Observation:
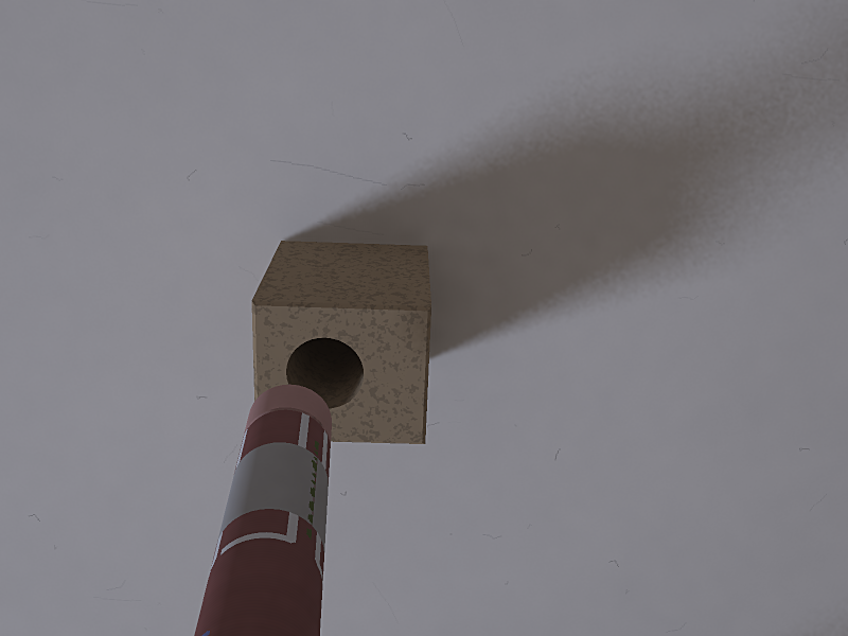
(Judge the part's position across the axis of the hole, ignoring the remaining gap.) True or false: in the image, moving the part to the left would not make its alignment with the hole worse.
False
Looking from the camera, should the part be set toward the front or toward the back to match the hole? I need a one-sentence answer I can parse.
It should be set toward the front.
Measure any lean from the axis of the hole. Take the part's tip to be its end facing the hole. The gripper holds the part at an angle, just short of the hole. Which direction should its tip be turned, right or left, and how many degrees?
Right, 3.0 degrees
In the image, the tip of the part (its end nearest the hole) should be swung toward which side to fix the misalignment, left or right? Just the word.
right
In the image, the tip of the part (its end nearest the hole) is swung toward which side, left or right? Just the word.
left
